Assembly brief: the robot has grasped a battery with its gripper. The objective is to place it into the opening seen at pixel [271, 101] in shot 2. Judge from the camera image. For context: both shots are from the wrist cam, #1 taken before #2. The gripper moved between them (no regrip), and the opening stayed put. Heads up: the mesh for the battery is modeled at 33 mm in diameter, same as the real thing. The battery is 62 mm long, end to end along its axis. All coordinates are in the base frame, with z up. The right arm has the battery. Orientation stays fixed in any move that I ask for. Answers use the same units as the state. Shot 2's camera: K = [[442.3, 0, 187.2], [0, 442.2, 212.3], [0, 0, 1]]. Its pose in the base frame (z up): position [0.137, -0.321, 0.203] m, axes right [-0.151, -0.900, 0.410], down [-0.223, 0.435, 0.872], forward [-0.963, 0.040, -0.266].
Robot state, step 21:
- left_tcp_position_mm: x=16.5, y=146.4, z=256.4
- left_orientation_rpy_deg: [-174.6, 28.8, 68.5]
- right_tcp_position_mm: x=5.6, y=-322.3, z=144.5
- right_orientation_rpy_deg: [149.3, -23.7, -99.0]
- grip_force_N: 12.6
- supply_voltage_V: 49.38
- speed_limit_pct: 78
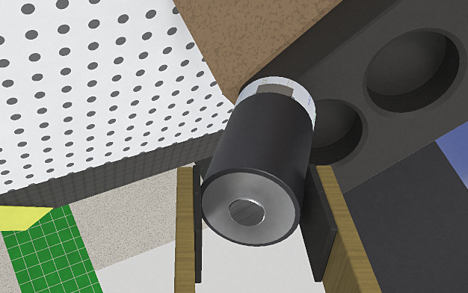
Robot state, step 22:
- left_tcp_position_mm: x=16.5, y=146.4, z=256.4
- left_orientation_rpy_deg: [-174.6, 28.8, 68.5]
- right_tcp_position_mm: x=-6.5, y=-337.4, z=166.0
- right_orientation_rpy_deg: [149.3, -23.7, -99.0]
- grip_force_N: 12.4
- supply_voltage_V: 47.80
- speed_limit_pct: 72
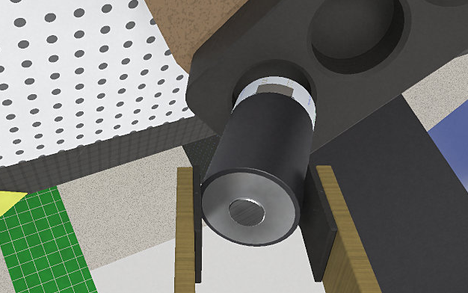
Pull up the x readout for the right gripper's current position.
-6.5
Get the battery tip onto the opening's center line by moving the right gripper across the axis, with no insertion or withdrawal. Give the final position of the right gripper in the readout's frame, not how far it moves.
x=-8.2, y=-336.5, z=166.9
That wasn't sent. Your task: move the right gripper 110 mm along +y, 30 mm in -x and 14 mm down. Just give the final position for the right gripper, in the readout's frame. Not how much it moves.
x=-36.5, y=-227.4, z=152.0
